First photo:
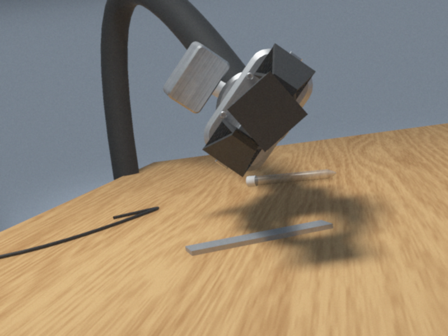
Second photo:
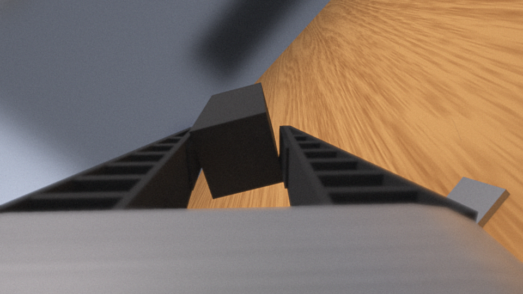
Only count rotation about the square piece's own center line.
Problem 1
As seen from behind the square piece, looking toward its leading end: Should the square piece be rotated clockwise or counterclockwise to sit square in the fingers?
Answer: Clockwise
